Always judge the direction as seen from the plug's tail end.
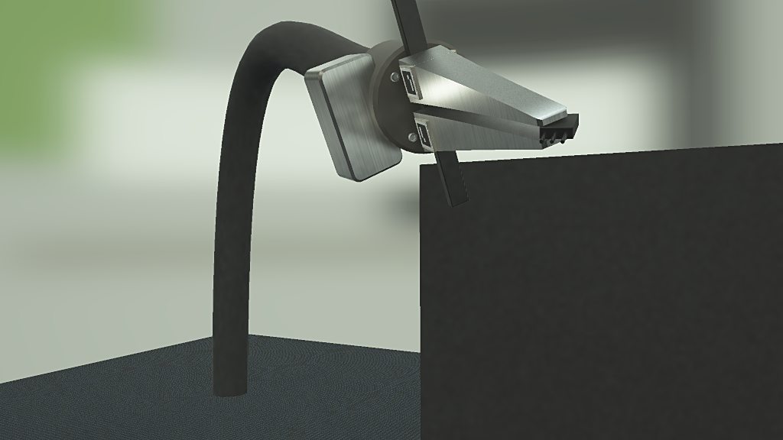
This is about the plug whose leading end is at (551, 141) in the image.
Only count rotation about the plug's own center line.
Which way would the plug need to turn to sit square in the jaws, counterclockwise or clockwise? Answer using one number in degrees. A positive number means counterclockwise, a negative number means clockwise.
-10
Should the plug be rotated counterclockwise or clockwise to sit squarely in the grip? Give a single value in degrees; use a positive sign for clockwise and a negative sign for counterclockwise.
10
